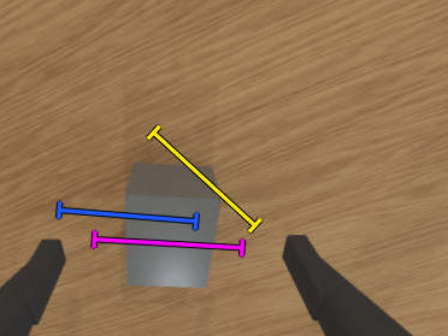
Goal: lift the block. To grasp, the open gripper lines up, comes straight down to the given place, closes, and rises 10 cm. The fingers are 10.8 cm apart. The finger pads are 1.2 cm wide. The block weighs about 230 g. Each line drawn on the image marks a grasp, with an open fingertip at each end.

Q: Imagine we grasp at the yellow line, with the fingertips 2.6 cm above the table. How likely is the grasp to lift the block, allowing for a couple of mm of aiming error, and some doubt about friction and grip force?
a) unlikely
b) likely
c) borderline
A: a
